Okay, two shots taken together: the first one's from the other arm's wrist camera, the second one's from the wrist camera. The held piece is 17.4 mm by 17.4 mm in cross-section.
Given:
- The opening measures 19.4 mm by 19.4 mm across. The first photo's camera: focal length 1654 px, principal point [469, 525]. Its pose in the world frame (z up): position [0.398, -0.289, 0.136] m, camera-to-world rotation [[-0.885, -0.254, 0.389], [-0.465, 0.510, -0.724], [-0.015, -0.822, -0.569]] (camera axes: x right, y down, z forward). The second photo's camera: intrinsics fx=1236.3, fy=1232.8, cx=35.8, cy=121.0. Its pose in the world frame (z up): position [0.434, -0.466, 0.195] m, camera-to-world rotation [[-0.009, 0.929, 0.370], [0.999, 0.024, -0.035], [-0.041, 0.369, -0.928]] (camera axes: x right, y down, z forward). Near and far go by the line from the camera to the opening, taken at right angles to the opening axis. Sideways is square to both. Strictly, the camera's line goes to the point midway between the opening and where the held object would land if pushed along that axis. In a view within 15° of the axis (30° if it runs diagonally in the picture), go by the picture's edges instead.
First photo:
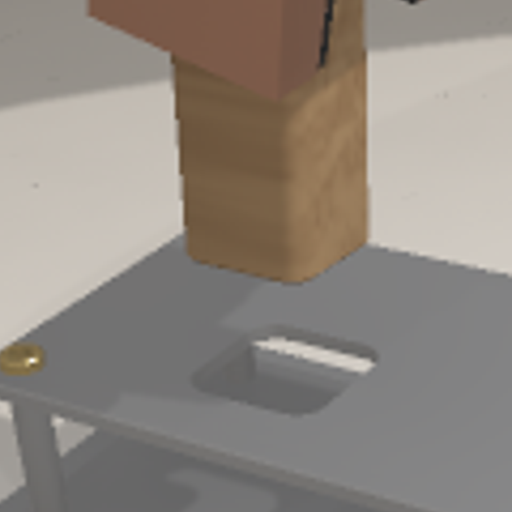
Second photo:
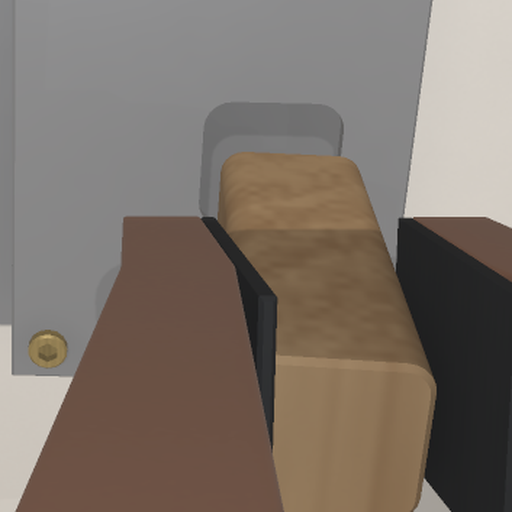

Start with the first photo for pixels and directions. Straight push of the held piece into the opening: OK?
Not yet. Tilt the held piece's rear end 2.2° left and 2.5° closer to the camera, pivoting on its leading end. Then slide it straight in.

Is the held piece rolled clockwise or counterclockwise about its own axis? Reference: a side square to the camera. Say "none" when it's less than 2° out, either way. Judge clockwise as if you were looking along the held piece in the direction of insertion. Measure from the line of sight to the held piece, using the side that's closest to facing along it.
Clockwise
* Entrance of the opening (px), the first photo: [285, 367]
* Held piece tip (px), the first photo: [278, 249]
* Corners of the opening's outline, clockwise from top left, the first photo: [176, 385], [263, 319], [390, 350], [309, 421]
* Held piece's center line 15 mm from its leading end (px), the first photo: [273, 128]
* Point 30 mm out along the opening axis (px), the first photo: [264, 140]
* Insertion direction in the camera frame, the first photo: [0.01, 0.82, 0.57]
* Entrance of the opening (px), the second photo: [270, 167]
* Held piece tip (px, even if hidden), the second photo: [285, 214]
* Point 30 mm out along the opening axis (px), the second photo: [304, 269]
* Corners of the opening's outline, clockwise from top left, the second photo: [205, 101], [346, 104], [332, 230], [197, 226]
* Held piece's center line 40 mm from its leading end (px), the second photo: [321, 389]
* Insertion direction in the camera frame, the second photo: [0.04, -0.37, 0.93]
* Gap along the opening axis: 16.2 mm
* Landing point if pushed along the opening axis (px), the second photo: [269, 163]
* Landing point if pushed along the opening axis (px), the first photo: [289, 367]

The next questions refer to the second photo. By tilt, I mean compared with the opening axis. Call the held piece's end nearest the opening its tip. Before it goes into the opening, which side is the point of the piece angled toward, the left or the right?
It's angled toward the right.

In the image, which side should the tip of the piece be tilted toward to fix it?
Left
